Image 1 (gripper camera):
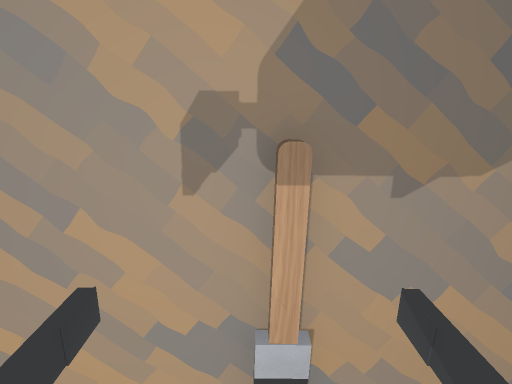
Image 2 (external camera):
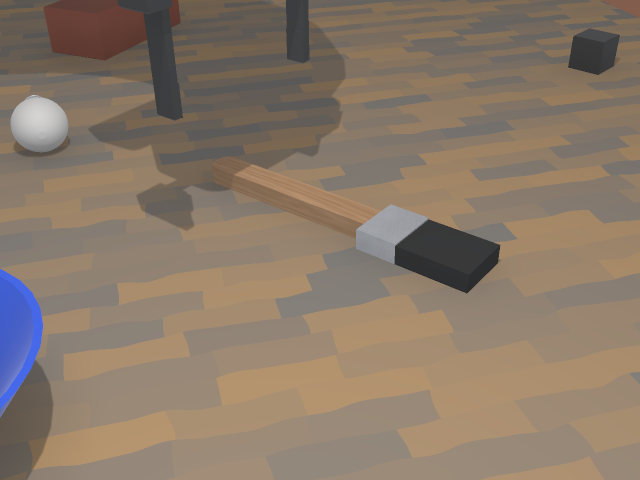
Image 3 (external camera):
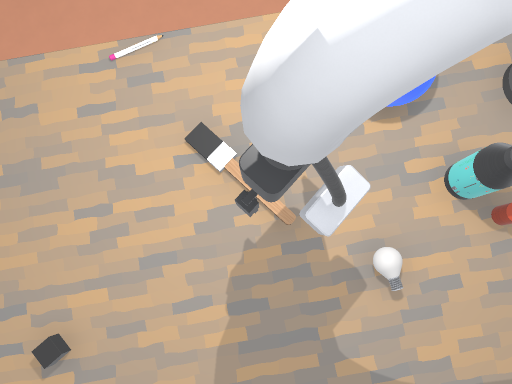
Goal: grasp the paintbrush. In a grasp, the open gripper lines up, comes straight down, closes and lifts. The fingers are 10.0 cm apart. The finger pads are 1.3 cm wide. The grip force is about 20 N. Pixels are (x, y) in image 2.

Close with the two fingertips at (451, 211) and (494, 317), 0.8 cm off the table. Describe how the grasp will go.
It slips out as the fingers close.
